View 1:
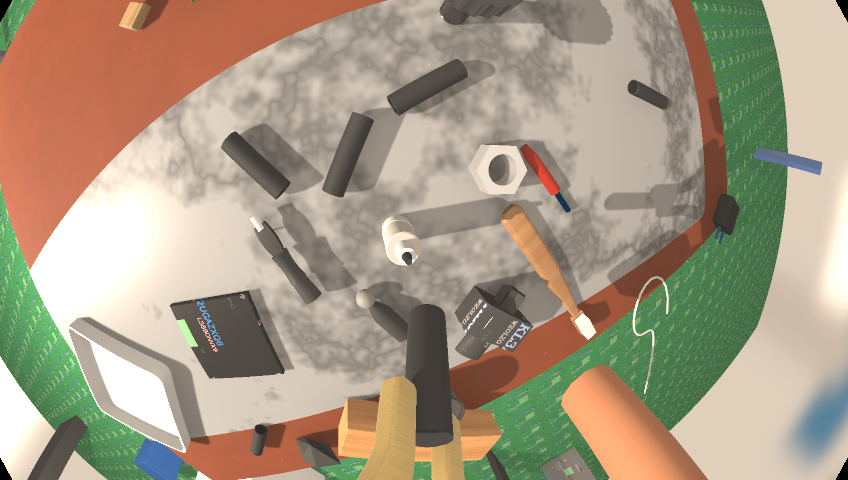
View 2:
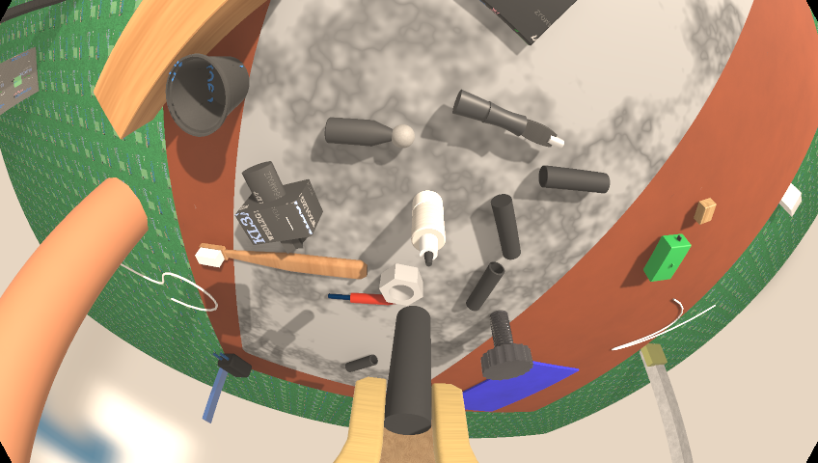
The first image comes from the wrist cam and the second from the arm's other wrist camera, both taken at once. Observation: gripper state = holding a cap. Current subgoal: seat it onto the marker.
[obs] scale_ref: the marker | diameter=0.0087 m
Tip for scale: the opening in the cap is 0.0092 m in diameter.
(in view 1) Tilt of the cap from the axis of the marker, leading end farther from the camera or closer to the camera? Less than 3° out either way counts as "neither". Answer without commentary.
Closer
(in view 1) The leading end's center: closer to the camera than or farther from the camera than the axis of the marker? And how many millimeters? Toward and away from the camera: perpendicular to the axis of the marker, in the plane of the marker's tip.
6.8 mm farther
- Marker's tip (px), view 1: (408, 262)
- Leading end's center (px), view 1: (426, 316)
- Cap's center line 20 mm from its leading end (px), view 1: (427, 368)
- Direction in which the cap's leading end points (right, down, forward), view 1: [0.00, -0.51, 0.86]
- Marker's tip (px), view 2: (428, 264)
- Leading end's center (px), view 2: (413, 318)
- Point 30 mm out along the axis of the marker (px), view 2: (429, 325)
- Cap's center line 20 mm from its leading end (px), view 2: (410, 362)
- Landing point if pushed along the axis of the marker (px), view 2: (415, 257)
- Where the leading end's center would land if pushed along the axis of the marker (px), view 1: (412, 277)
